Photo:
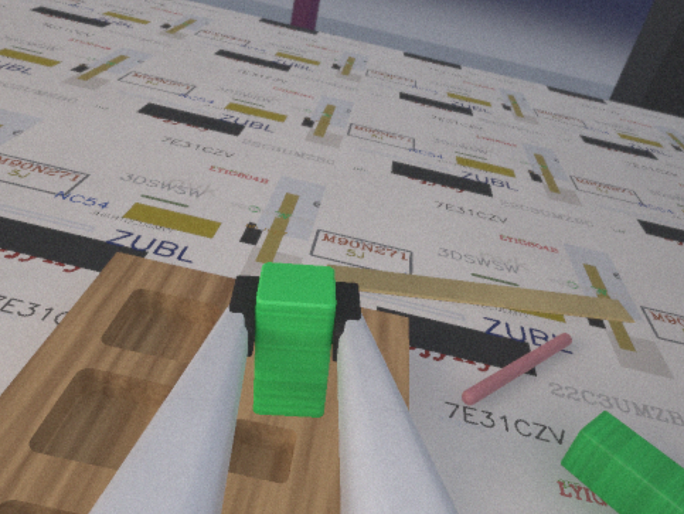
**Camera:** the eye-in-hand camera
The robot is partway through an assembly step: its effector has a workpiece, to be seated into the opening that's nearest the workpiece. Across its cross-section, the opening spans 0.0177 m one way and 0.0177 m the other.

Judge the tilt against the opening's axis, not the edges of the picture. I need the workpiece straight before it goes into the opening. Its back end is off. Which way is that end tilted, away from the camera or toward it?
Away from the camera.
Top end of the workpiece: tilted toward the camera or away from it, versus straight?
Away
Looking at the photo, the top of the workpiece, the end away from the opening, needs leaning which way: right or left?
right
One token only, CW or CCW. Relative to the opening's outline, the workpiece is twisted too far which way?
CCW
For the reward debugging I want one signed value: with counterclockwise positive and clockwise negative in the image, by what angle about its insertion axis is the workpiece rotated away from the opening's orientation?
7°
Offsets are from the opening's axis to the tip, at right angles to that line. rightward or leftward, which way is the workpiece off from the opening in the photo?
rightward
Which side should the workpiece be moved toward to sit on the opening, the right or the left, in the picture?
left
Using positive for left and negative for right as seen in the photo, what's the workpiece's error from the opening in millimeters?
-4.5 mm
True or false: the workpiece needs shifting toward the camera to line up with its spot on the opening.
True
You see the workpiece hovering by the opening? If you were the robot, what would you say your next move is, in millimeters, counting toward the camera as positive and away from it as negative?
+2.6 mm
